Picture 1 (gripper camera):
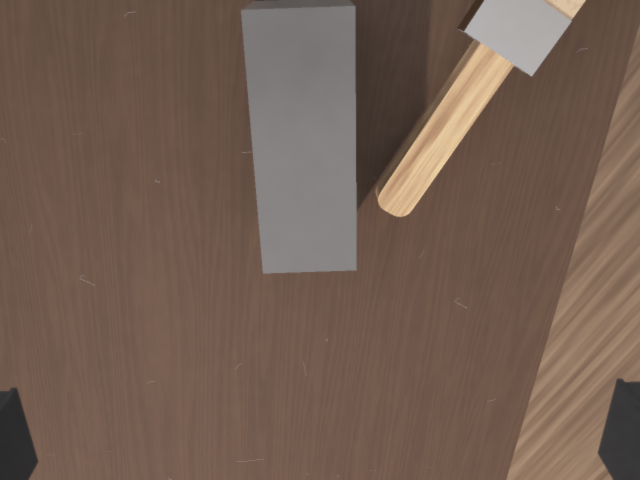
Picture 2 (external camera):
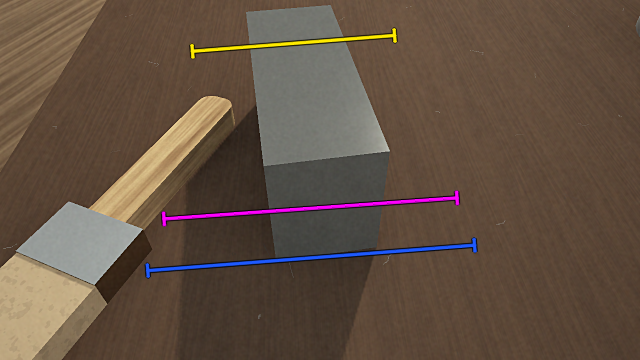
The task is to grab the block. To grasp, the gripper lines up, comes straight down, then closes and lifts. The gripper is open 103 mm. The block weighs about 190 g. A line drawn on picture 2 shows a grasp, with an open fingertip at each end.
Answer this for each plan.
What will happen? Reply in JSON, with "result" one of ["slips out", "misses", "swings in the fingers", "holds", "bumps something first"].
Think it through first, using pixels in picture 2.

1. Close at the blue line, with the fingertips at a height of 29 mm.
Open fingertips: (147, 270) and (474, 245)
Way in: clear.
Between the pads: nothing. They close 11 mm to the side of it.
Answer: {"result": "misses"}
